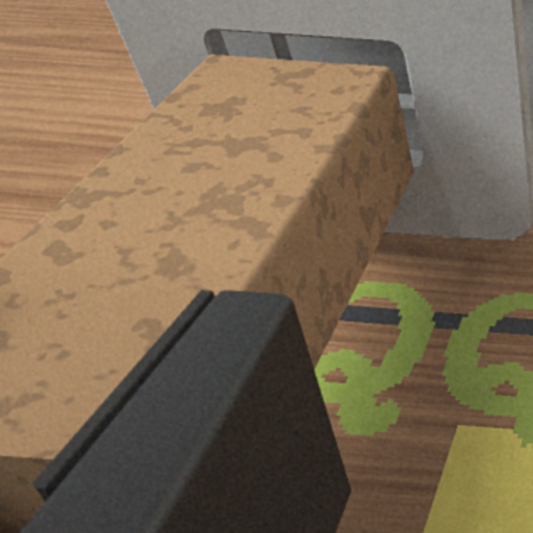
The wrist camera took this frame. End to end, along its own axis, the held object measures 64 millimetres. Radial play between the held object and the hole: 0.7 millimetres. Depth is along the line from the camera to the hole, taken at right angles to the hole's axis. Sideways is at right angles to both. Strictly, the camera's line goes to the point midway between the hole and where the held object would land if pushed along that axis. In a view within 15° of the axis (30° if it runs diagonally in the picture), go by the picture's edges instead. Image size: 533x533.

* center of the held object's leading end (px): (315, 118)
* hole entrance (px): (320, 101)
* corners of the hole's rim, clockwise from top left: (202, 30), (401, 44), (424, 165), (247, 153)
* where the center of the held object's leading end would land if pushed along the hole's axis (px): (321, 110)
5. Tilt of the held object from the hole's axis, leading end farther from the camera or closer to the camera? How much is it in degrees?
0 degrees
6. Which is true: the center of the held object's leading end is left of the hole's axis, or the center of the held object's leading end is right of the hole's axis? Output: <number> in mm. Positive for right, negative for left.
0.7
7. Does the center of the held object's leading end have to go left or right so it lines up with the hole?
left
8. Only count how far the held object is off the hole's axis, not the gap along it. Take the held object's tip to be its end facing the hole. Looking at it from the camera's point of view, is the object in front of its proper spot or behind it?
behind
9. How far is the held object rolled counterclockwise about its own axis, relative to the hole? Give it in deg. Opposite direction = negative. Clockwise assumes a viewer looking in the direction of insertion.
0
